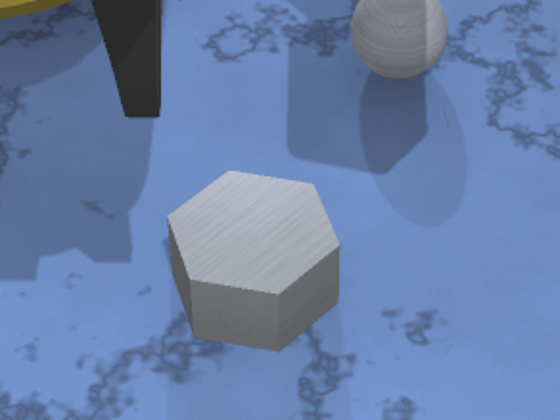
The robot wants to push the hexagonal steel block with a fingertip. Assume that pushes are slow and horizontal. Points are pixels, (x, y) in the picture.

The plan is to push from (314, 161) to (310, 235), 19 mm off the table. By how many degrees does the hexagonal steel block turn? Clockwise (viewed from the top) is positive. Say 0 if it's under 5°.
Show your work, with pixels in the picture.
In the picture, it goes mostly down.
The center of mass is at (254, 259). Projected to the push's height, it's at (253, 253).
The push's line passes right of the center of mass.
Pushing down, right of the center of mass, turns it clockwise.
Answer: 22
